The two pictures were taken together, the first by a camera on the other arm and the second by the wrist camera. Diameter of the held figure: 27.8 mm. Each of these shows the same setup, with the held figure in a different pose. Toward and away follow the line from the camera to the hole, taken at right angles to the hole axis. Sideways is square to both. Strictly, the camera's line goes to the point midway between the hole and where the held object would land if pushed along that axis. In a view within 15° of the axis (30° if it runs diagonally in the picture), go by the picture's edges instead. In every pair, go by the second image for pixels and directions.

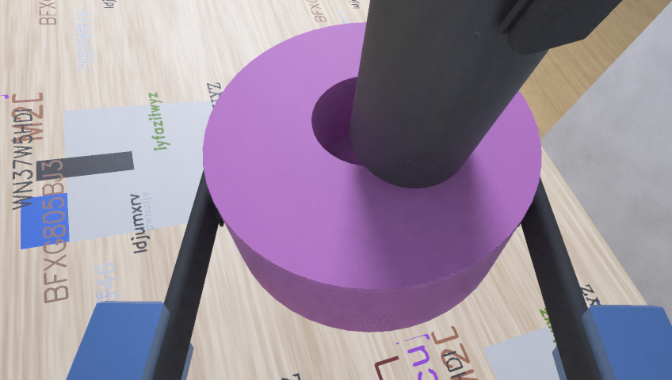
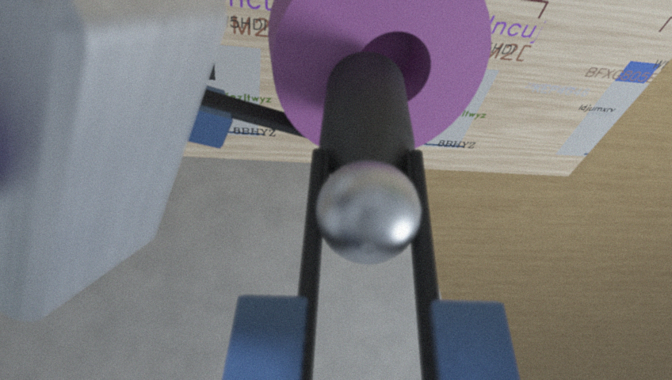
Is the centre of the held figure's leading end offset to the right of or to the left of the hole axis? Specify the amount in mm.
left, 11 mm
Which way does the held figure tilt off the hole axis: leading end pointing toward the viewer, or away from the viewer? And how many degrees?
away, 6 deg
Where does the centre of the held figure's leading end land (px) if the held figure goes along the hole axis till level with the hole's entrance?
(363, 85)
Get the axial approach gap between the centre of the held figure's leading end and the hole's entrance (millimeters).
3 mm

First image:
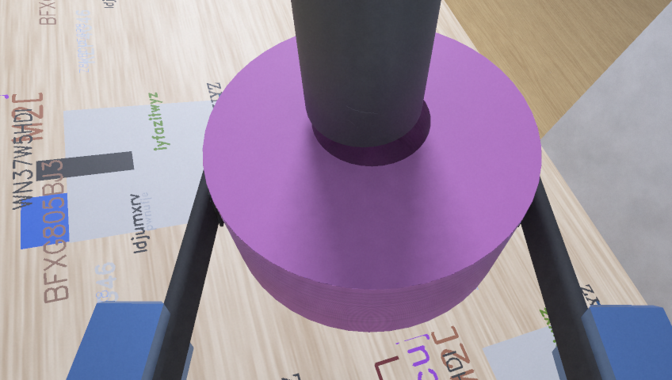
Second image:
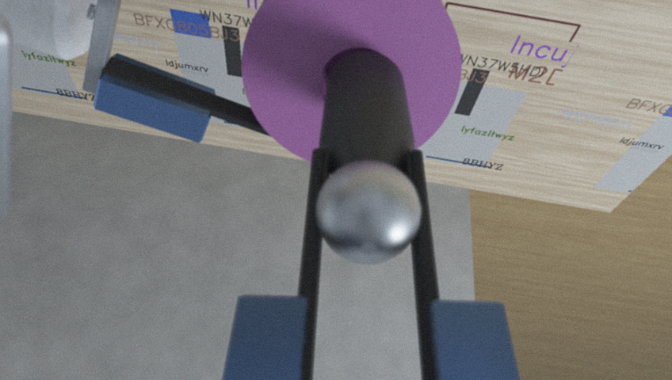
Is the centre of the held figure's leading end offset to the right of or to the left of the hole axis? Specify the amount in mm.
right, 2 mm
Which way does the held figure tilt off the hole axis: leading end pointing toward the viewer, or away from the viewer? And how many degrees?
0 deg
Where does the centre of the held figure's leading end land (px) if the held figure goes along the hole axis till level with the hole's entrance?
(365, 84)
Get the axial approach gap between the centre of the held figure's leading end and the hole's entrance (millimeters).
4 mm

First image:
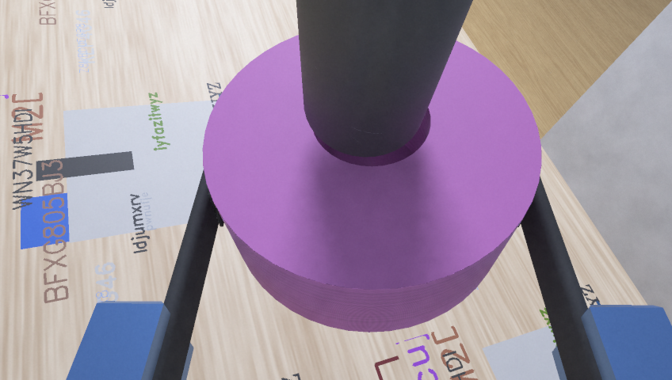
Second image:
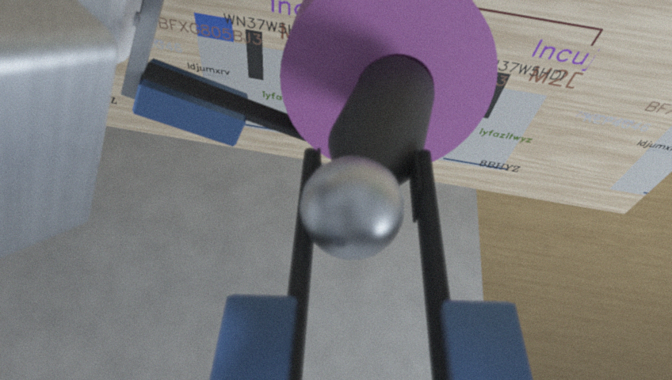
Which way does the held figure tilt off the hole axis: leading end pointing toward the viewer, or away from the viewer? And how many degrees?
away, 4 deg
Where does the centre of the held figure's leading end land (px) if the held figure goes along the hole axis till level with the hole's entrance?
(394, 86)
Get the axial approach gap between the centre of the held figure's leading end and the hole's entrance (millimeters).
7 mm

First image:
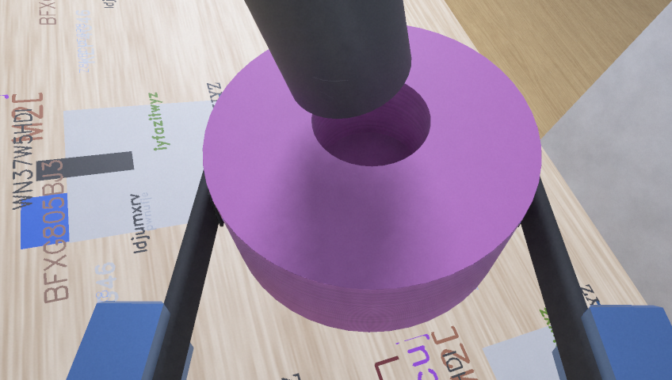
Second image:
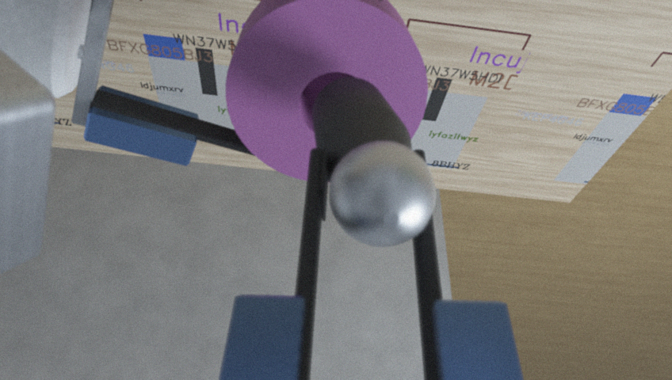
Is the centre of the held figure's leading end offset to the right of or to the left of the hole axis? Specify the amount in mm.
right, 5 mm
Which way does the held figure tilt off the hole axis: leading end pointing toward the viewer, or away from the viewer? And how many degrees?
away, 12 deg
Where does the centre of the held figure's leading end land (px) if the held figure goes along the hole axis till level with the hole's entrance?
(347, 98)
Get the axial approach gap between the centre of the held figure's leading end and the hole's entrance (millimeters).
13 mm

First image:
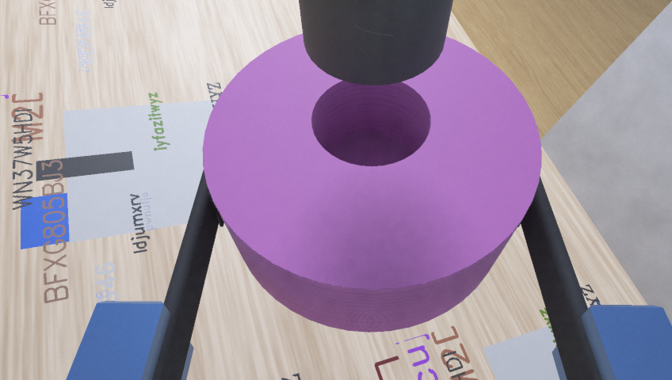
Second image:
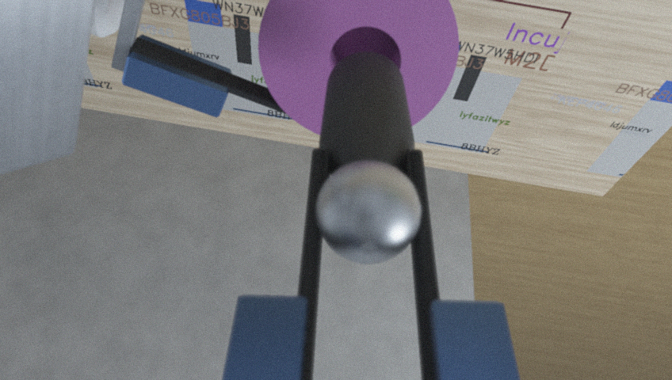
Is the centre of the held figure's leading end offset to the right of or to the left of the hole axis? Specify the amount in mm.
0 mm
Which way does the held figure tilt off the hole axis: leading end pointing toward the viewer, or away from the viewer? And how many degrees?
0 deg
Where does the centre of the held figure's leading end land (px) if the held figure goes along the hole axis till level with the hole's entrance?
(364, 62)
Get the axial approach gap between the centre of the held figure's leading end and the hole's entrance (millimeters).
24 mm

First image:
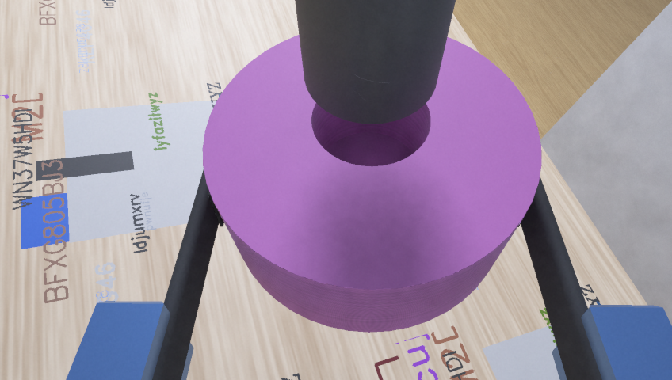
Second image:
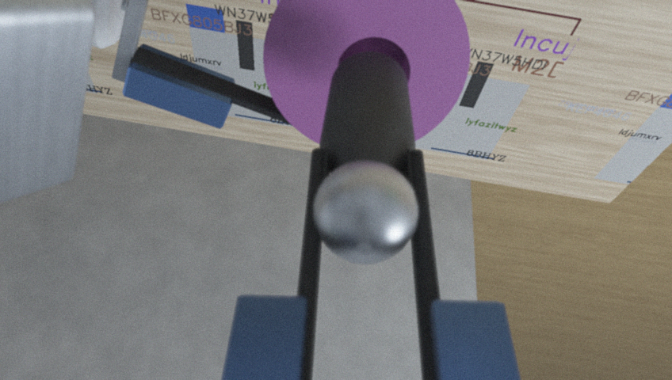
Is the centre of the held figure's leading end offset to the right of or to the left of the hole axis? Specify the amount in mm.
left, 2 mm
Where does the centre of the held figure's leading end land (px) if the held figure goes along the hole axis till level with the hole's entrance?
(368, 69)
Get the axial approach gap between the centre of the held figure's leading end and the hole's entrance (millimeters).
17 mm
